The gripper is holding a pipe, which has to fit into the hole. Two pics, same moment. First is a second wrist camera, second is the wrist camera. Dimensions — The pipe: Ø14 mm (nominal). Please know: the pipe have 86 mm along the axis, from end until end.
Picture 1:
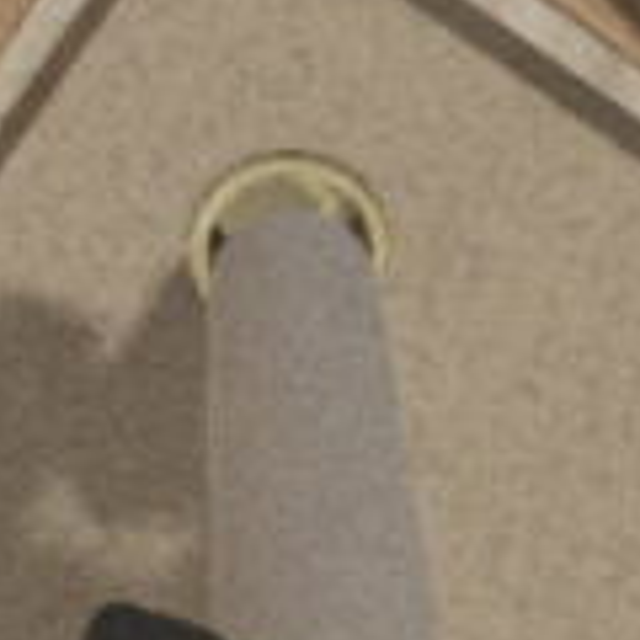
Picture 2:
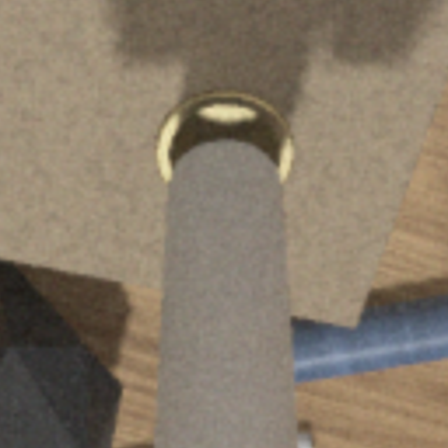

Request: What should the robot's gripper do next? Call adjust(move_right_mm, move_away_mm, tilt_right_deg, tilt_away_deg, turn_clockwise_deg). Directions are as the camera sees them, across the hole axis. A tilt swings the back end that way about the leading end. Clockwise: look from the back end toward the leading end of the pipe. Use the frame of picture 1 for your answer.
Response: adjust(0.0, 0.0, 0, 0, 0)
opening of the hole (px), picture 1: (289, 251)
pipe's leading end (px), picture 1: (292, 289)
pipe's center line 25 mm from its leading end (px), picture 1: (304, 420)
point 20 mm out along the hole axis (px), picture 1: (297, 346)
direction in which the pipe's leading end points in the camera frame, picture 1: [-0.05, -0.40, 0.92]
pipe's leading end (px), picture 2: (225, 190)
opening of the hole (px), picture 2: (224, 155)
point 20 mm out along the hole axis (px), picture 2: (225, 242)
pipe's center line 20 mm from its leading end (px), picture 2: (225, 283)
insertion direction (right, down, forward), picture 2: [0.00, -0.59, 0.81]
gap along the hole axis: 8.5 mm
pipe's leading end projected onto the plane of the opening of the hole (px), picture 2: (225, 155)
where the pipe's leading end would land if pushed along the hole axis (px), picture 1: (289, 251)
